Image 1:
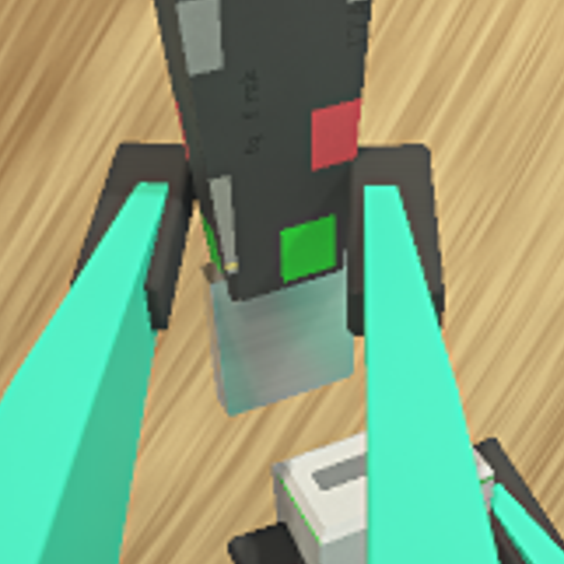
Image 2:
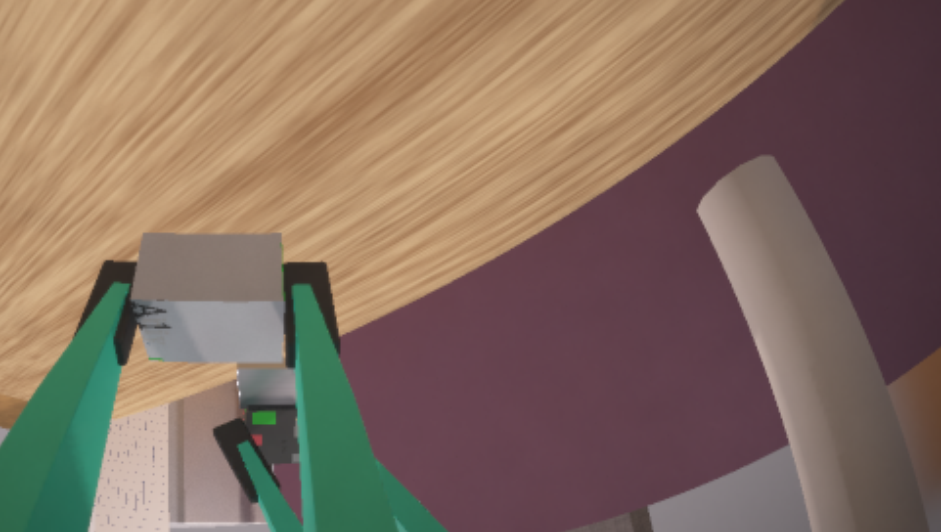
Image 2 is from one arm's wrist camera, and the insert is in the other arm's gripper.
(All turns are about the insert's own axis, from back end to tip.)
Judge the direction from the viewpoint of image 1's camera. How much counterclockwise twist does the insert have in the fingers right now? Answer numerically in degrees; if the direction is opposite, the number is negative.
27

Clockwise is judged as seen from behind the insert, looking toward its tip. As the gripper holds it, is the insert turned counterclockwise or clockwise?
Counterclockwise

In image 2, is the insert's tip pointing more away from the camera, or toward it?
Toward

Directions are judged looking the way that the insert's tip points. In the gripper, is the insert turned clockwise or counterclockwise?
Counterclockwise
